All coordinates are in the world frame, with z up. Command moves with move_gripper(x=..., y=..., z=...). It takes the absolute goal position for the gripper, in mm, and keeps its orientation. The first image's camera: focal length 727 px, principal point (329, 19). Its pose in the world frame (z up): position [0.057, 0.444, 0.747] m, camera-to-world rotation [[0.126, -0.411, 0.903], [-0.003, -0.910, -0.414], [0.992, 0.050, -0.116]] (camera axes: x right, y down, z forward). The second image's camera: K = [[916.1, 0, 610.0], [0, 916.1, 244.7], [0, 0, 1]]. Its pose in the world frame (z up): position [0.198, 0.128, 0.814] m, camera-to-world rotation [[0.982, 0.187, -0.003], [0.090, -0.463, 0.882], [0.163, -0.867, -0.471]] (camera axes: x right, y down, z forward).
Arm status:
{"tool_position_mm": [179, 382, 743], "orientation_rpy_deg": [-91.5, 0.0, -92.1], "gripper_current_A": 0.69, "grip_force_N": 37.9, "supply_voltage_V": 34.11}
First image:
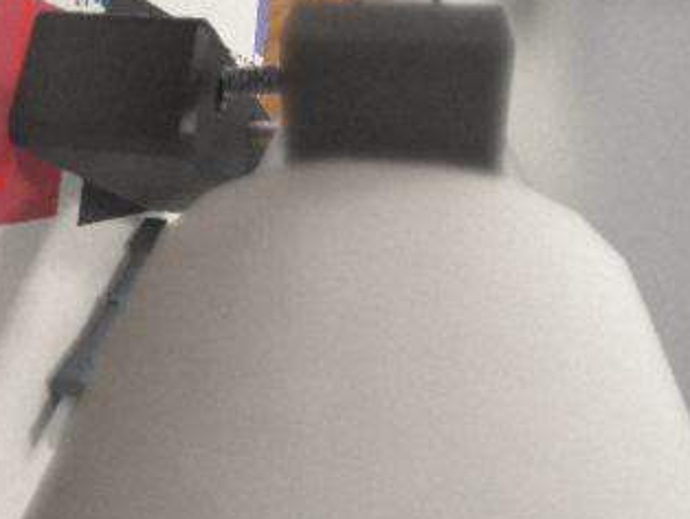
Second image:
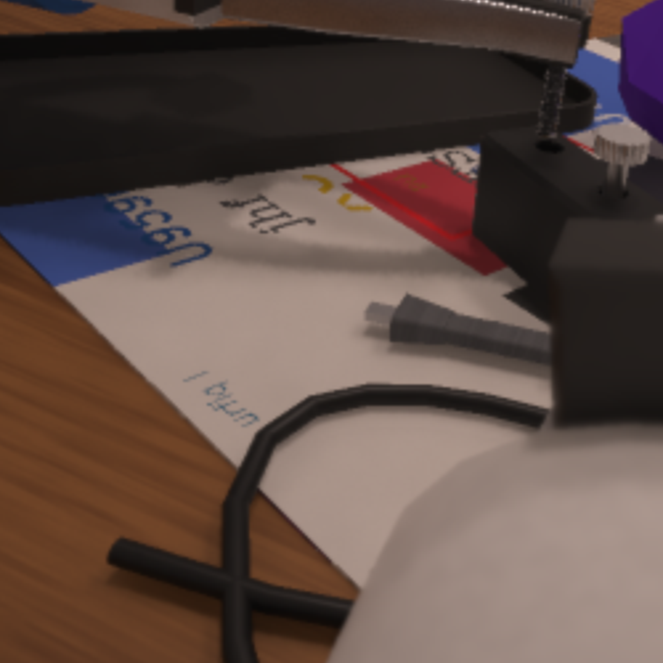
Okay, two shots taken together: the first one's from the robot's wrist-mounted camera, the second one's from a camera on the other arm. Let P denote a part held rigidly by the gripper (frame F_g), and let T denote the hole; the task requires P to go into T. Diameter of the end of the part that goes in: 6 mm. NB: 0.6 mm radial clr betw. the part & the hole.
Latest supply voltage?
34.11 V
